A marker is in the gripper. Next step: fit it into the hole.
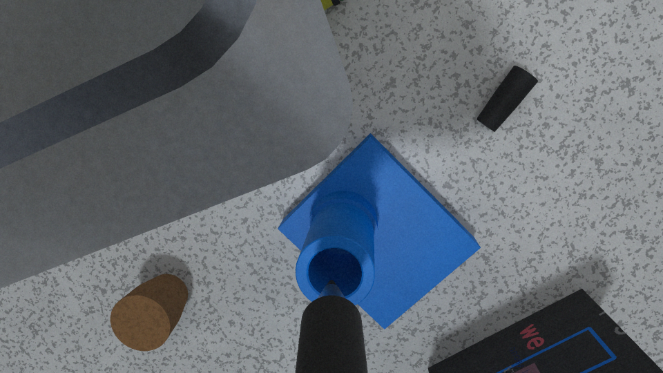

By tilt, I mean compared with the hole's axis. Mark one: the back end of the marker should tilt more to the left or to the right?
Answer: left

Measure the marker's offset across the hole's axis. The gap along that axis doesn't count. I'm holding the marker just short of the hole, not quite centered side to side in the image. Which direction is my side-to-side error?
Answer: Leftward.

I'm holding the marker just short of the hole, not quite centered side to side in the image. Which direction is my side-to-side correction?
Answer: Rightward.

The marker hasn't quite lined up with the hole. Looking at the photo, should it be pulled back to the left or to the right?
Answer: It should be pulled back to the right.
